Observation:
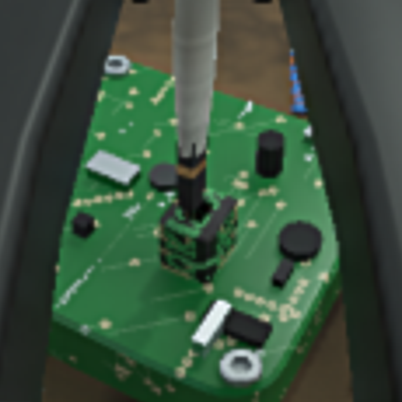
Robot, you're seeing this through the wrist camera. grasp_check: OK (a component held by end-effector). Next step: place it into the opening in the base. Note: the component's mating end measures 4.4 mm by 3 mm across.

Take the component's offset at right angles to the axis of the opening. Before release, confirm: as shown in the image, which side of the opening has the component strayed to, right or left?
Left
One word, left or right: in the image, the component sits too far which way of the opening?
left
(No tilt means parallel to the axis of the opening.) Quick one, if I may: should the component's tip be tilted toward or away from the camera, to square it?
Away
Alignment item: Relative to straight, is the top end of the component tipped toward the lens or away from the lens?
The top end is tipped 9° away from the lens.
